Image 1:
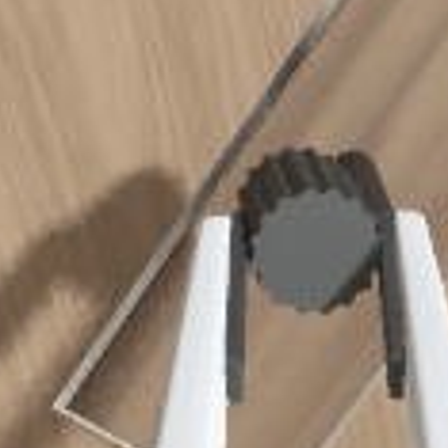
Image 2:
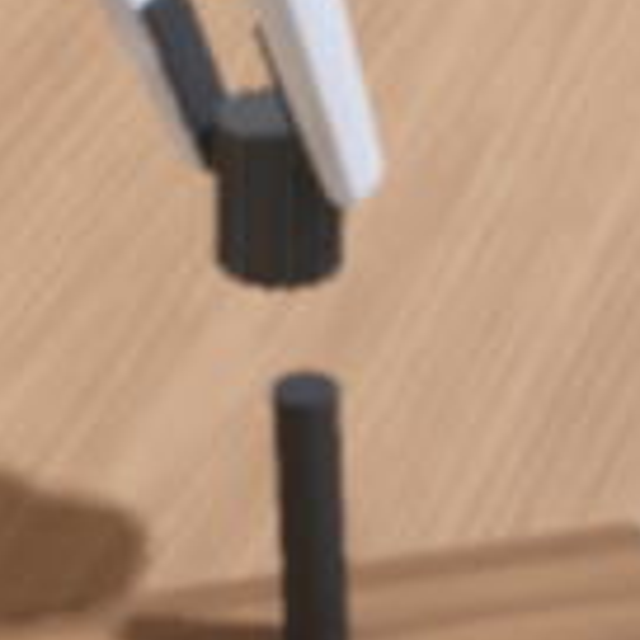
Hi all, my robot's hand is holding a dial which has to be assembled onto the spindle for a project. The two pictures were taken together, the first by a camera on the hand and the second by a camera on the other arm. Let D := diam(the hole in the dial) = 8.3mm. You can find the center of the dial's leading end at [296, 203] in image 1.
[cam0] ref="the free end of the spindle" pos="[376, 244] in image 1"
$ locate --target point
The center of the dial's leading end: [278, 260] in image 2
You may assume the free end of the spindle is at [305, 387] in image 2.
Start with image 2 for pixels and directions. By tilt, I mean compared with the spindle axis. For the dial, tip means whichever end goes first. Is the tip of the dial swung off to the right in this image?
No.
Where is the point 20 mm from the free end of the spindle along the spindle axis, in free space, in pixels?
[298, 233]
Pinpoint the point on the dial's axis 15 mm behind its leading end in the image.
[279, 149]
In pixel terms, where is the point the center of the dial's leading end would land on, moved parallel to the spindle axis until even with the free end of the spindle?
[281, 329]
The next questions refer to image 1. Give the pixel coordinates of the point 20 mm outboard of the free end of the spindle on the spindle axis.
[393, 295]
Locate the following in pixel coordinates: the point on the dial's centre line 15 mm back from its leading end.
[311, 240]
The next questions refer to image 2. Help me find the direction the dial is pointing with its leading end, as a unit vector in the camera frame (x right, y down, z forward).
[0.07, 0.91, 0.41]
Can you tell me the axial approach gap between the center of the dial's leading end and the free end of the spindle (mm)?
9.5 mm
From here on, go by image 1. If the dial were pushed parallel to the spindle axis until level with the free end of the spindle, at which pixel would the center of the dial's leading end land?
[293, 183]
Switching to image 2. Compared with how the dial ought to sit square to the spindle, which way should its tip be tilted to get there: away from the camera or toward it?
Toward it
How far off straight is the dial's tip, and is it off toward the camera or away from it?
3°, away from the camera
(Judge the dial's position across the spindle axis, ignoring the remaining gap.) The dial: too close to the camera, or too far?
Too far
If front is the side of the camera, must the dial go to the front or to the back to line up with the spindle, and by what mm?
To the front, 14.2 mm.
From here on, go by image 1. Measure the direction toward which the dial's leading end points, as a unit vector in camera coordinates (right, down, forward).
[-0.14, -0.30, 0.94]
